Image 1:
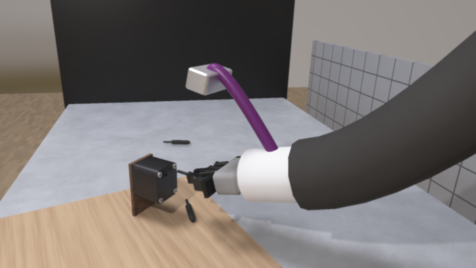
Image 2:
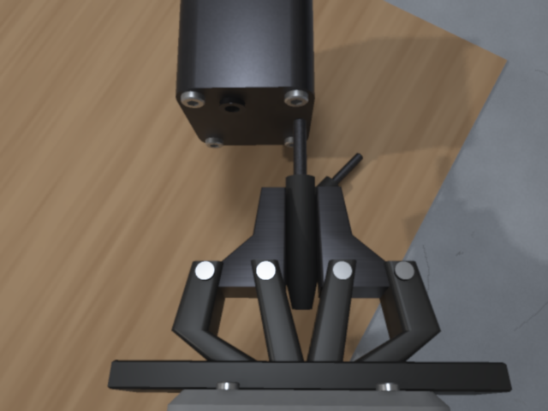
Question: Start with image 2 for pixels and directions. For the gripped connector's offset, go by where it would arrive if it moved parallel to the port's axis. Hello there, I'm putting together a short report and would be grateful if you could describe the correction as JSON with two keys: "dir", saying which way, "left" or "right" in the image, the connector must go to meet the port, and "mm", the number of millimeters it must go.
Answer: {"dir": "left", "mm": 20.2}

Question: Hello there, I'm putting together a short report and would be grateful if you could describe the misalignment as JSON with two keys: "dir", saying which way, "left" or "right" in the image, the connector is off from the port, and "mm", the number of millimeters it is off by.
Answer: {"dir": "right", "mm": 20.2}

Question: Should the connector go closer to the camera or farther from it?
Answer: Closer

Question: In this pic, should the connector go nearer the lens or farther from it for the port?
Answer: Nearer
